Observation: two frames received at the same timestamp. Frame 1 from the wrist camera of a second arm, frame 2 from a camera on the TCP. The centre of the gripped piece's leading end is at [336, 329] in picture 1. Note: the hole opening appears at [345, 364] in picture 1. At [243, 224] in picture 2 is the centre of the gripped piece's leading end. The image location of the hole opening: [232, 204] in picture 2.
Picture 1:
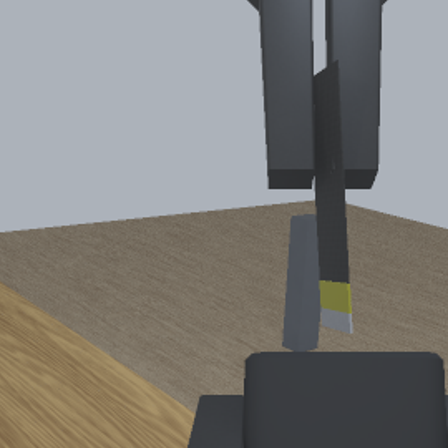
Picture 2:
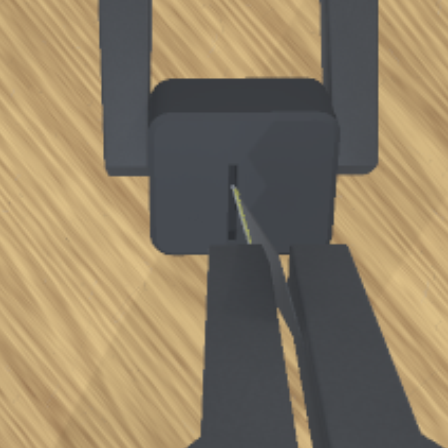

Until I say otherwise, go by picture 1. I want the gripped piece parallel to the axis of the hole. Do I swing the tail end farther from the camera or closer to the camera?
farther

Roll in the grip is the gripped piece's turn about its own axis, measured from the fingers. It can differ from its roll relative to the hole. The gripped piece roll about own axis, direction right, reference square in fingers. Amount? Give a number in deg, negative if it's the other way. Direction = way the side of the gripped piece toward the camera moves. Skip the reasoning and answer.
16

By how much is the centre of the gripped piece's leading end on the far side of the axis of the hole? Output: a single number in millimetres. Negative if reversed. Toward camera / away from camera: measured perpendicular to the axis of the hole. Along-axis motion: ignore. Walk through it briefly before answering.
Picture 1: tip at [336, 329], hole at [345, 364]
Picture 2: tip at [243, 224], hole at [232, 204]
Let g be the gap along the axis, d the offset away from picture 1's camera, and s the offset to the right in picture 1
s ≈ -1.7 mm
In picture 1 it looks 7.4 mm out along the axis: 0.99 g - 0.13 d = 7.4
In picture 2 it looks 4.1 mm out along the axis: 0.49 g + 0.85 d - 0.18 s = 4.1
Solving: g = 7.5 mm, d = 0.1 mm
So: 0.1

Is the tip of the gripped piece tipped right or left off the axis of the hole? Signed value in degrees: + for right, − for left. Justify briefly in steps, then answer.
Tip at [336, 329]
50 mm back along its center line: [323, 82]
If it were straight, that would be at [332, 107]
The difference has a component of 7.9 px left
At about 4.76 px/mm, that's 7.9 / 4.76 = 1.7 mm
Its tail end leans asin(1.7 / 50) = 2° that way, so its tip points right
So: 2

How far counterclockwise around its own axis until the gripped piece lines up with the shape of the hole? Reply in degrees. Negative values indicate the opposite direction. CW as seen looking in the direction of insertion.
-16
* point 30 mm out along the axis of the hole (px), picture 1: [342, 226]
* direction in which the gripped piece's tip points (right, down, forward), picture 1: [0.07, 0.99, 0.13]
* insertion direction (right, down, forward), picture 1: [0.00, 0.98, -0.18]
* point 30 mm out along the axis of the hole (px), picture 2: [241, 290]
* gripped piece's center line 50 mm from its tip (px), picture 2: [290, 305]
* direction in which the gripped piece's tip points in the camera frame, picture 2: [-0.07, -0.15, 0.99]
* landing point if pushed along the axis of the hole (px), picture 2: [241, 205]
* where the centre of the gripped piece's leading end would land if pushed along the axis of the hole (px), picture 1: [337, 364]
